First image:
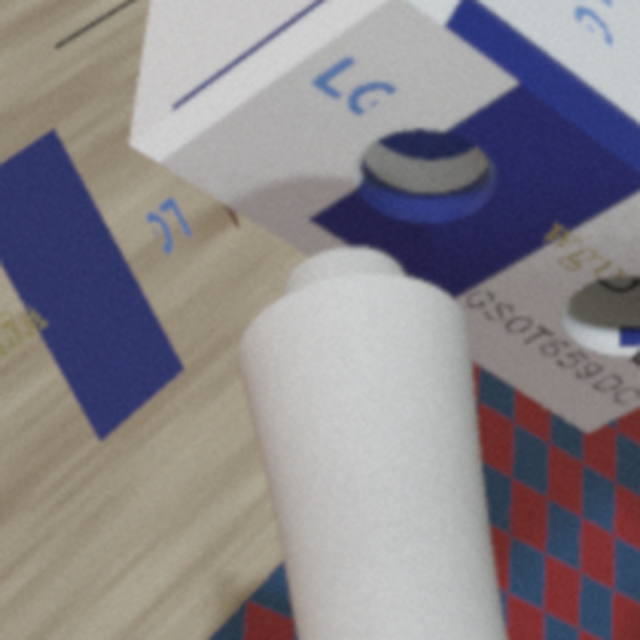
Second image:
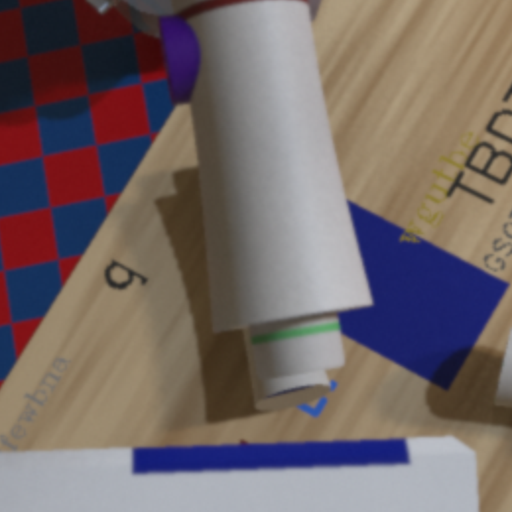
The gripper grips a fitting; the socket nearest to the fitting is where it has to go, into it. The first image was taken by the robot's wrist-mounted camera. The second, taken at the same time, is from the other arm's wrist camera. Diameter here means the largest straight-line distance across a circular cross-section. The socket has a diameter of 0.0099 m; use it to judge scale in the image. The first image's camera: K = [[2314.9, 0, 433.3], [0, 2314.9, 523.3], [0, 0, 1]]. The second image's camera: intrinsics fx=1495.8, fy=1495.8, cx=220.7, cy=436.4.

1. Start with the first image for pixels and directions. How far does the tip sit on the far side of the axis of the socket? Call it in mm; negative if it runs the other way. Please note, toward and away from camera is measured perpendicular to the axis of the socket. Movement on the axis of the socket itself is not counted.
2.6
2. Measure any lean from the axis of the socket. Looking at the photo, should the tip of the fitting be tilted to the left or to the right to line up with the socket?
To the right.
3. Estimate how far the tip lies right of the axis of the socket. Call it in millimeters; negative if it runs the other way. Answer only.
-5.5
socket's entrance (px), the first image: [424, 176]
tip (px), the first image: [343, 286]
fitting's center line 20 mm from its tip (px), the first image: [380, 506]
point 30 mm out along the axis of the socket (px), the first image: [404, 507]
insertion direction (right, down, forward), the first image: [0.05, -0.85, 0.53]
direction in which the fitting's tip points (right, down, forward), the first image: [-0.15, -0.83, 0.53]
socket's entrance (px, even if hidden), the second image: [286, 453]
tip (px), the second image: [301, 373]
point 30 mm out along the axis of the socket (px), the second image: [274, 167]
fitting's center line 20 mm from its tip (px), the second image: [270, 187]
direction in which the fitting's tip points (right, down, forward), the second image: [0.17, 0.98, 0.05]
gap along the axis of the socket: 9.1 mm
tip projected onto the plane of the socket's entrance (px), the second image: [305, 457]
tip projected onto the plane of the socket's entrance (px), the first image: [351, 193]
